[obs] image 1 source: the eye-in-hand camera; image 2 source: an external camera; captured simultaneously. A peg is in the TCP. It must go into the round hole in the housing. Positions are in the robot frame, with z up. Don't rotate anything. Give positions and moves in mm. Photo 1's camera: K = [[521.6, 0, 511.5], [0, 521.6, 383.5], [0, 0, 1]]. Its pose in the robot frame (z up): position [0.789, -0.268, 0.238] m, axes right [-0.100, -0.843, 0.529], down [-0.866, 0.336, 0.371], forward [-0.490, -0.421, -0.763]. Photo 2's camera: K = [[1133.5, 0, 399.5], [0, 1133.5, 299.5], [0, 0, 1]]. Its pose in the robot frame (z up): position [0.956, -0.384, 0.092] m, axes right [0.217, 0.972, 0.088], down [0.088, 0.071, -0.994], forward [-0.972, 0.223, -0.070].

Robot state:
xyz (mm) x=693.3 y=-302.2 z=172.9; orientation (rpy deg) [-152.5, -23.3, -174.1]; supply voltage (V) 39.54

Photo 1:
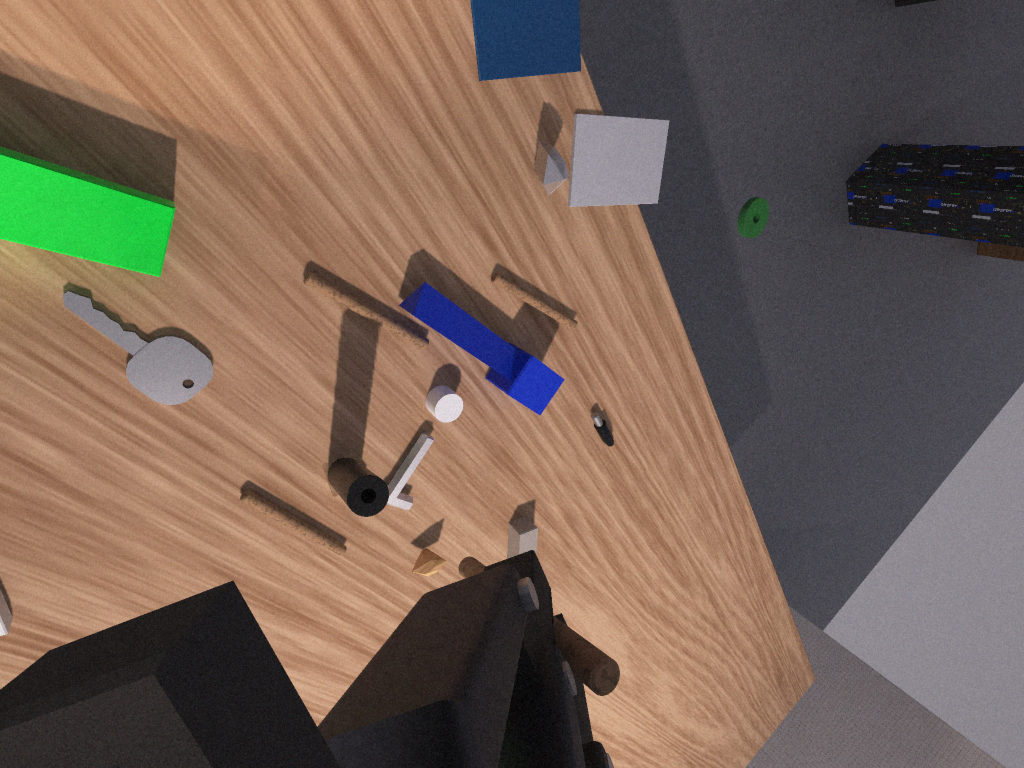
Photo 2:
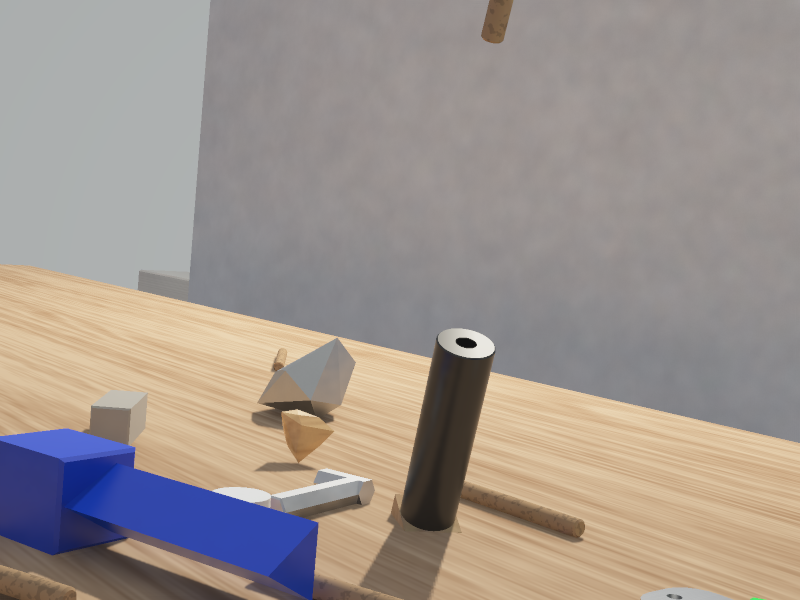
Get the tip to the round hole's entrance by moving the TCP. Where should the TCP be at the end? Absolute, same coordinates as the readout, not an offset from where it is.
x=667.4 y=-293.8 z=92.8
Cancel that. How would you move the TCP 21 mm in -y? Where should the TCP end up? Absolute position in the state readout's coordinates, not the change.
x=693.3 y=-323.2 z=172.9
